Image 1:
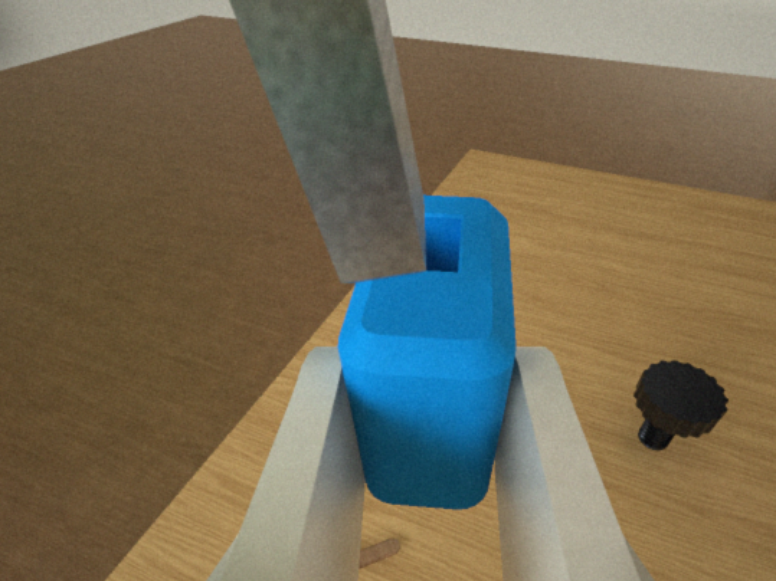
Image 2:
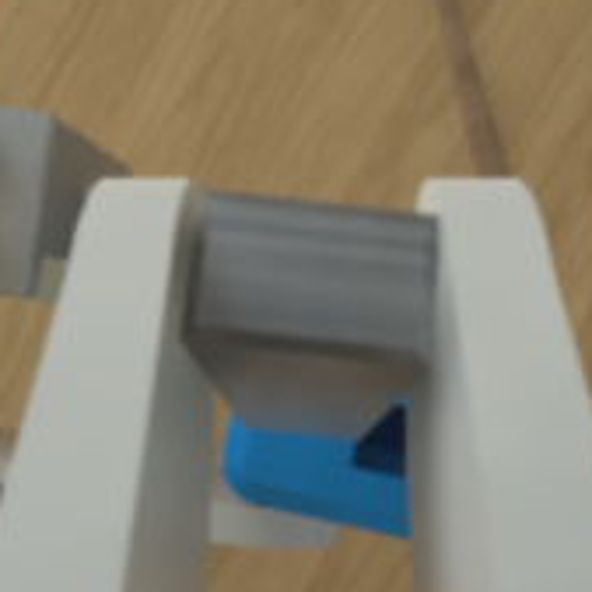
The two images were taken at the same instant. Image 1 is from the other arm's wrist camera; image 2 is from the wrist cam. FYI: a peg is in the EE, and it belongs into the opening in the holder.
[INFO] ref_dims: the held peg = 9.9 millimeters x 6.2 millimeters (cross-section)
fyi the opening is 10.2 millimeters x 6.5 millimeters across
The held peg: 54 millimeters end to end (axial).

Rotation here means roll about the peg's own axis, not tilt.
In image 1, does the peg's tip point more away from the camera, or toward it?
away

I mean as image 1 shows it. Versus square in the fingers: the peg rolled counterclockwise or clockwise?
clockwise

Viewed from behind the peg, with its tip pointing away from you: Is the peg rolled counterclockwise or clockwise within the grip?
clockwise

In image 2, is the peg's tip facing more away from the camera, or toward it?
away

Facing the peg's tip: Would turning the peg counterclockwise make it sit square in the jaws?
no
